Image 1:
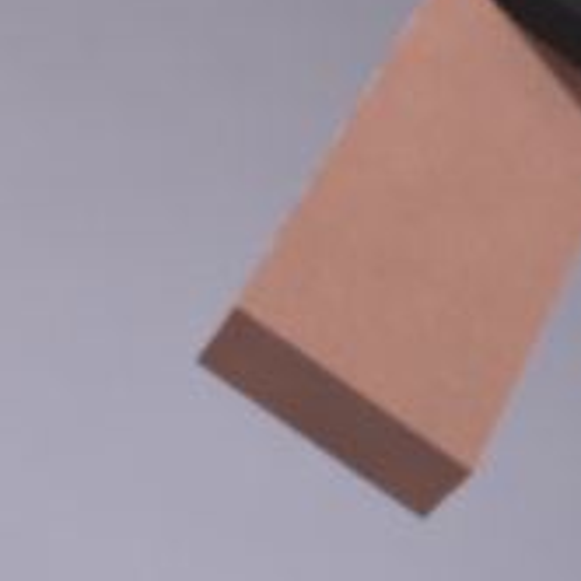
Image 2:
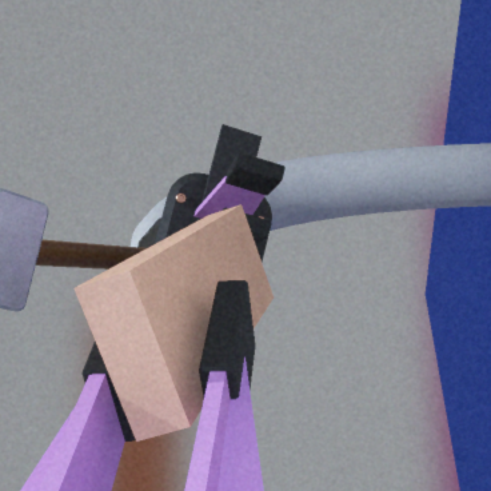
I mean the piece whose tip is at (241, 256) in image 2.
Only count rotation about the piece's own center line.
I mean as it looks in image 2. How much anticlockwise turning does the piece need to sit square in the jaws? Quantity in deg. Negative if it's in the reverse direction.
-16.4

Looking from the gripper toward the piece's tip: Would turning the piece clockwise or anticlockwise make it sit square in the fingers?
Clockwise

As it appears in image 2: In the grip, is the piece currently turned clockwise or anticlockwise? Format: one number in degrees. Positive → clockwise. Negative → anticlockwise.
-16.4

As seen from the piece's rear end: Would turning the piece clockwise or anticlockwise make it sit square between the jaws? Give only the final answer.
Clockwise
